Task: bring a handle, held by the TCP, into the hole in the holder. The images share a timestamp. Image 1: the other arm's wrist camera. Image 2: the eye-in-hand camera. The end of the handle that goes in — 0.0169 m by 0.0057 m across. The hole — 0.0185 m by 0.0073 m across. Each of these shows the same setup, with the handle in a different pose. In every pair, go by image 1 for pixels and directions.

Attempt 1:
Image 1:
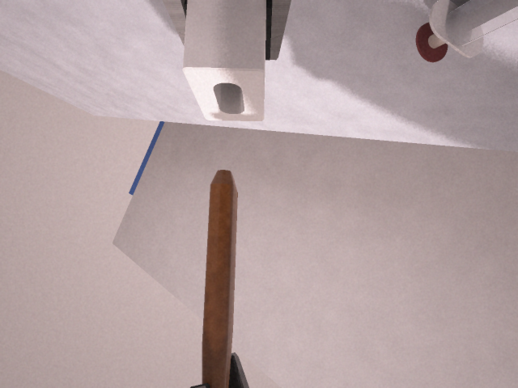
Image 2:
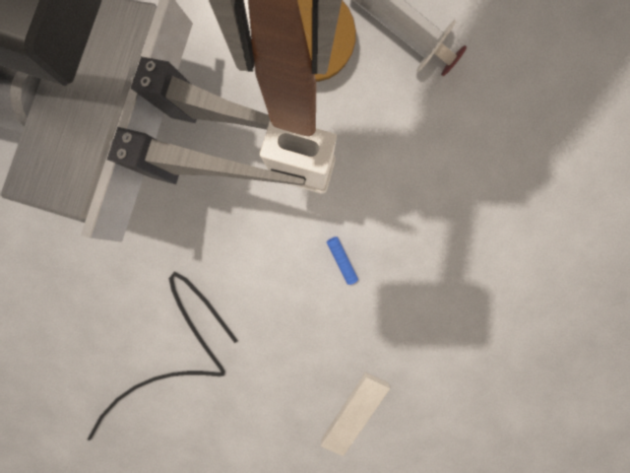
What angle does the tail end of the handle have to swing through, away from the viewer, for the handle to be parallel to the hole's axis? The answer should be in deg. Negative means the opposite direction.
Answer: 0
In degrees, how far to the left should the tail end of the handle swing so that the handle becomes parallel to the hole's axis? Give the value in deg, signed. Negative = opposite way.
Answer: 0
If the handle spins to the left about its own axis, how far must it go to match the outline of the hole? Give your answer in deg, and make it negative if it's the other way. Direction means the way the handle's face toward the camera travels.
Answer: 0
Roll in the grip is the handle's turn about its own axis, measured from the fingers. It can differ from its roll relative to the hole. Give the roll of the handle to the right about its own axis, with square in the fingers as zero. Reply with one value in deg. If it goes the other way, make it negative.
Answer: 14
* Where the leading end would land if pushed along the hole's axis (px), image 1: (228, 99)

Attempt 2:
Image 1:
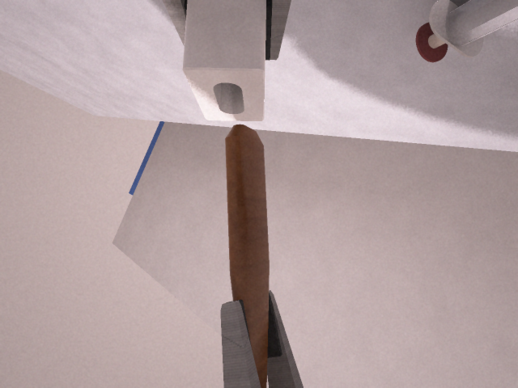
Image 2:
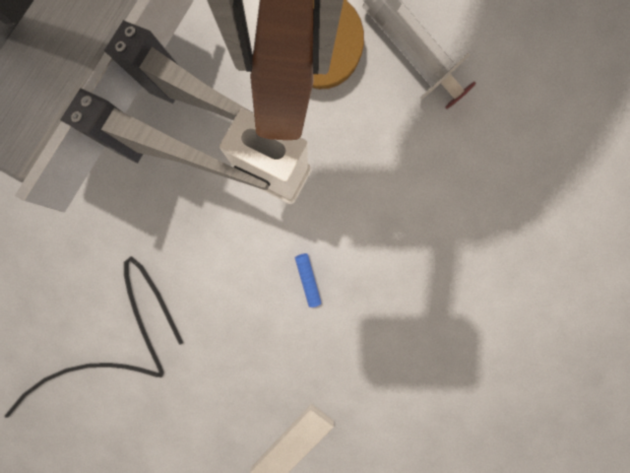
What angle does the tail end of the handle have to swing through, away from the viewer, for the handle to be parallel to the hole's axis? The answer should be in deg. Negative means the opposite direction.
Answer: -4
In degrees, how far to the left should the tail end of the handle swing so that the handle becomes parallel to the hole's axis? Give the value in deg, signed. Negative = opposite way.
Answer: 4
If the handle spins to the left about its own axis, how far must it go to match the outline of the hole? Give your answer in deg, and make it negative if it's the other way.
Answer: -25
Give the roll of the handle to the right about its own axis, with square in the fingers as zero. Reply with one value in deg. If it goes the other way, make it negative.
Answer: 0
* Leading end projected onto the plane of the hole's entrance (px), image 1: (245, 108)
